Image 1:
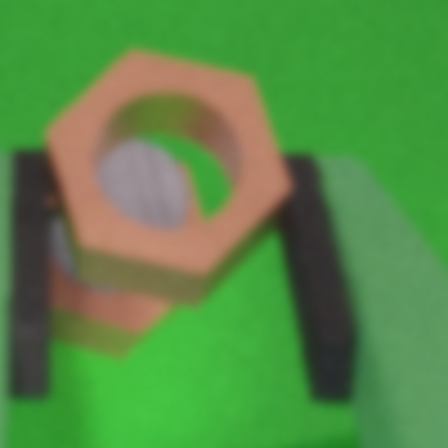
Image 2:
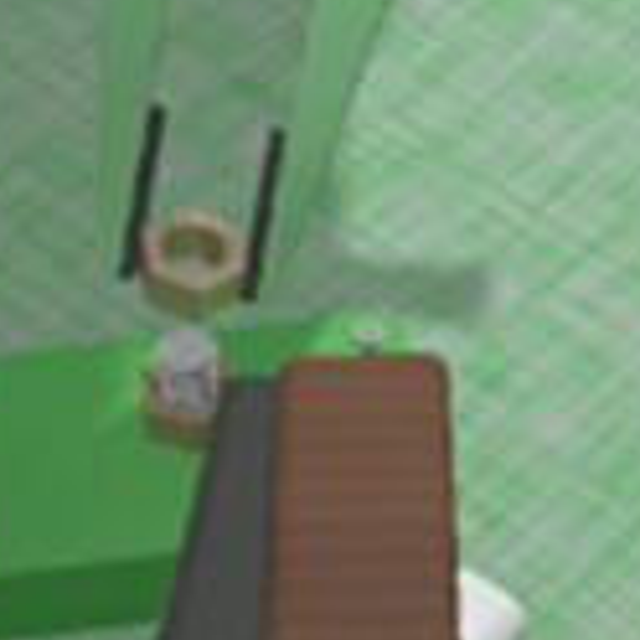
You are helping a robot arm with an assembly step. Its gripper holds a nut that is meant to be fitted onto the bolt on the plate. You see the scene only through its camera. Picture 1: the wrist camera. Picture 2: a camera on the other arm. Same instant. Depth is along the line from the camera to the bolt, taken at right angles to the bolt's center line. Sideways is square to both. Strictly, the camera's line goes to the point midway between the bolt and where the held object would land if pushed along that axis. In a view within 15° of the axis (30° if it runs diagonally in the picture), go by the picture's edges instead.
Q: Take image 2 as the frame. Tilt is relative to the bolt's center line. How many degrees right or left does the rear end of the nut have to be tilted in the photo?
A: 8° left.

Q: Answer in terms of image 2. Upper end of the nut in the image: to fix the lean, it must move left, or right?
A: left

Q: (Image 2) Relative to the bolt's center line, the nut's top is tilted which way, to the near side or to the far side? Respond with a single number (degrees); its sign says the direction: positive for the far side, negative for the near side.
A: -2

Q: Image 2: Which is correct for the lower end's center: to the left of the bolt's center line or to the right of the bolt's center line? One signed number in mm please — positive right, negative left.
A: +0.4

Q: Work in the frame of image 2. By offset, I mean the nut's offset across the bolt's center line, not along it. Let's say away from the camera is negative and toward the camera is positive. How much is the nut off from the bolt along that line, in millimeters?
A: -3.8 mm

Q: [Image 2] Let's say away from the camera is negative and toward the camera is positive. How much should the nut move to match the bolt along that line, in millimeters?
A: +3.8 mm
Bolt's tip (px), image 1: (132,192)
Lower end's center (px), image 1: (161,201)
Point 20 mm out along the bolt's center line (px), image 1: (196,71)
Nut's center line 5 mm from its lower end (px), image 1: (166,171)
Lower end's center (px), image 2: (188,282)
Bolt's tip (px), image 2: (186,346)
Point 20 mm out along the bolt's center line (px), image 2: (184,244)
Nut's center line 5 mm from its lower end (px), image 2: (192,257)
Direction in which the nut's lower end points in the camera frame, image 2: [-0.17, 0.70, 0.69]
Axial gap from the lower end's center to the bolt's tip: 8.7 mm
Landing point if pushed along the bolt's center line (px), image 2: (189,325)
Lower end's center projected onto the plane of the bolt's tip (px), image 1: (135,248)
